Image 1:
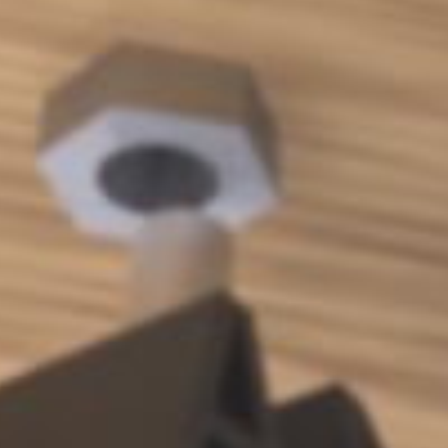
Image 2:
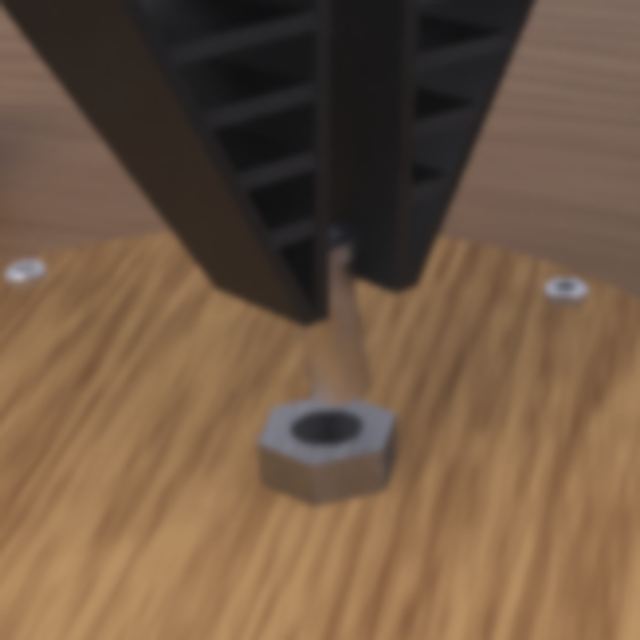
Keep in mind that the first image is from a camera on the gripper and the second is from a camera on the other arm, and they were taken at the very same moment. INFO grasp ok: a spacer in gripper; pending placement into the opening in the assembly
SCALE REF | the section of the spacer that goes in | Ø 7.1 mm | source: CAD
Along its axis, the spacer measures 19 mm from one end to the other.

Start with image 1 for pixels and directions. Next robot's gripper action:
Swing the spacer's back end 5.9° farther from the camera, pivoting on its tip. Move the spacer 2.1 mm left and 1.7 mm closer to the camera. Then push it straight in.
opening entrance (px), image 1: [157, 181]
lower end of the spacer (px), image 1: [183, 243]
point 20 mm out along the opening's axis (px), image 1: [134, 443]
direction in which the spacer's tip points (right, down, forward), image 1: [0.06, -0.77, 0.63]
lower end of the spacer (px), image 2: [340, 389]
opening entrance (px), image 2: [326, 427]
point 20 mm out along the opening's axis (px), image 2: [318, 268]
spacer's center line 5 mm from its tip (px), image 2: [334, 351]
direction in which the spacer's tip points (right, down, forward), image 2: [0.09, 0.80, 0.59]
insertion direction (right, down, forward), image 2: [-0.01, 0.81, 0.59]
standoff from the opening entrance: 3.8 mm
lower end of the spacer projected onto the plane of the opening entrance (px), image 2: [342, 418]
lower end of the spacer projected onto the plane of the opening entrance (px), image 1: [187, 198]

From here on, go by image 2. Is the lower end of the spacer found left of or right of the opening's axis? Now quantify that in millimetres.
right, 1.8 mm
